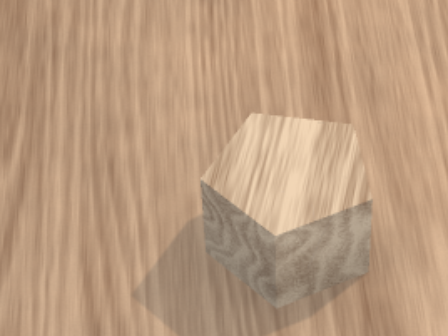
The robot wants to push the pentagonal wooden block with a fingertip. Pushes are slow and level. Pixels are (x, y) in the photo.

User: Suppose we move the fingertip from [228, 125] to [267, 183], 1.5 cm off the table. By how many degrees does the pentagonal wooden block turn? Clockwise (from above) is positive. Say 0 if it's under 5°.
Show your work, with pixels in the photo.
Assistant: In the photo, it goes mostly down.
The center of mass is at [291, 206]. Projected to the push's height, it's at [291, 218].
The push's line passes through the center of mass.
Pushing down, through the center of mass, slides it with almost no turn.
Answer: 0
